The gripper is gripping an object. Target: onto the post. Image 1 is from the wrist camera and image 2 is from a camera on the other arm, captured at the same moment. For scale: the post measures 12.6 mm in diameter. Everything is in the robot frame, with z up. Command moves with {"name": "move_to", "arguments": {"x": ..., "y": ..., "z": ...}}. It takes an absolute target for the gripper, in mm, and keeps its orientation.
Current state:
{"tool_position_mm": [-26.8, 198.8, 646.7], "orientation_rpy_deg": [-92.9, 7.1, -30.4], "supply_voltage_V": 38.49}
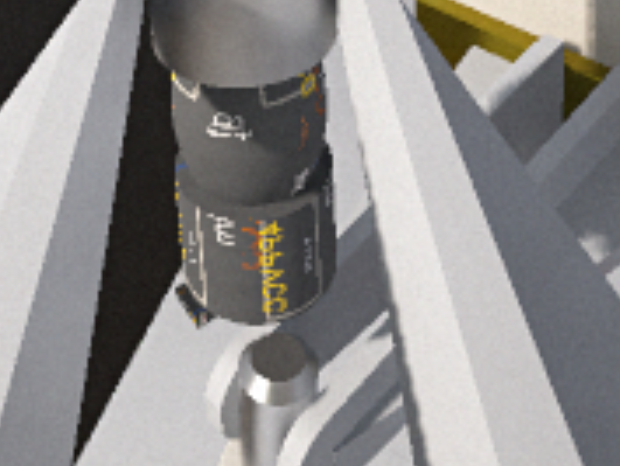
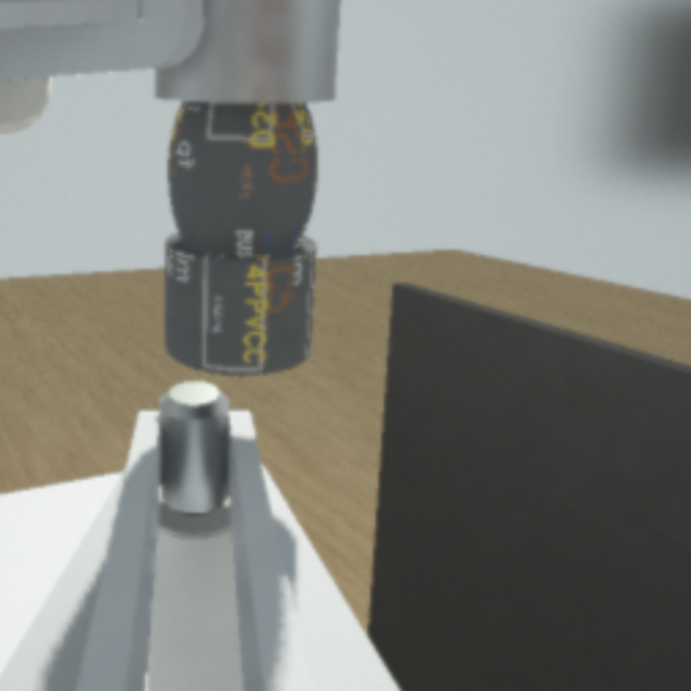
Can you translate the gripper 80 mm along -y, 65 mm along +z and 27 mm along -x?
{"name": "move_to", "arguments": {"x": -53.8, "y": 118.8, "z": 711.7}}
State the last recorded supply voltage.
38.49 V
